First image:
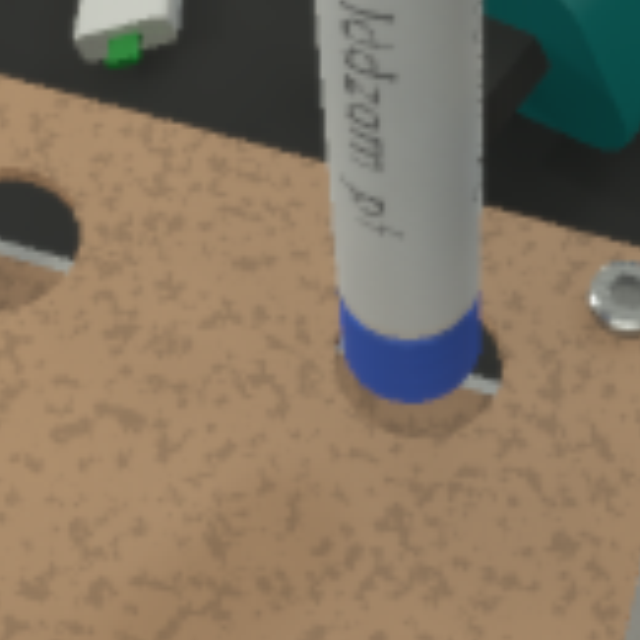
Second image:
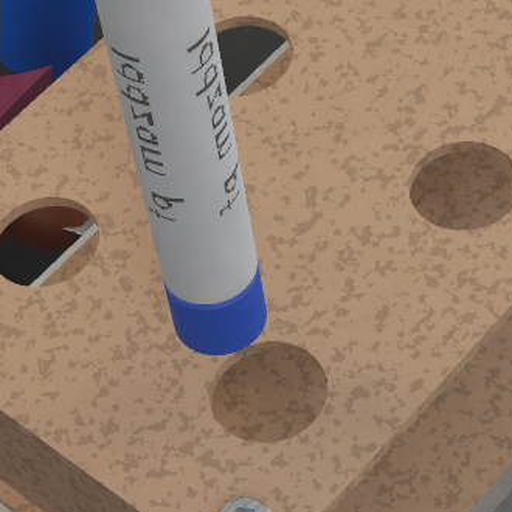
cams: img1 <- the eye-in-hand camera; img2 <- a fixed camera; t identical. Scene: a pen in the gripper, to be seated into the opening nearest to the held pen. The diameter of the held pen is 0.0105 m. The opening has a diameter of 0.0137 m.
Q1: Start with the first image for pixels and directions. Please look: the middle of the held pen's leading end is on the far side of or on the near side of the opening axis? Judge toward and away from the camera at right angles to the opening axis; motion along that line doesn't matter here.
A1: Near side
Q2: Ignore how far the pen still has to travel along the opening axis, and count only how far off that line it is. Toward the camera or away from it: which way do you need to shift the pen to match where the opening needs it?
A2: Away
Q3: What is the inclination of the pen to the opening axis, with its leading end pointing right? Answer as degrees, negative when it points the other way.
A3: 2
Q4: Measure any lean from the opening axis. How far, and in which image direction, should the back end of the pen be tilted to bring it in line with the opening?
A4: 2° to the right
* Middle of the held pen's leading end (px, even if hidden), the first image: (411, 345)
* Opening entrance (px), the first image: (418, 357)
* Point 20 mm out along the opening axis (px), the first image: (425, 222)
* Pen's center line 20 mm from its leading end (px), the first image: (406, 200)
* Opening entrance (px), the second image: (268, 391)
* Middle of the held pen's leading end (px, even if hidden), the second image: (221, 322)
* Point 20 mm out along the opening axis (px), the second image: (244, 291)
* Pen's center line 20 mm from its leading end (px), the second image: (197, 208)
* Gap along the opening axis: 10.5 mm
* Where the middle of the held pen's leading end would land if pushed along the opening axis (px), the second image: (234, 373)
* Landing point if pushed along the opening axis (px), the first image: (408, 412)
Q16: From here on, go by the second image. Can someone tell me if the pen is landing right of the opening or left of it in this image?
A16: It's landing left of it.
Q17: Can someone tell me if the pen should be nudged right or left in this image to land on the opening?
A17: It should be nudged right.
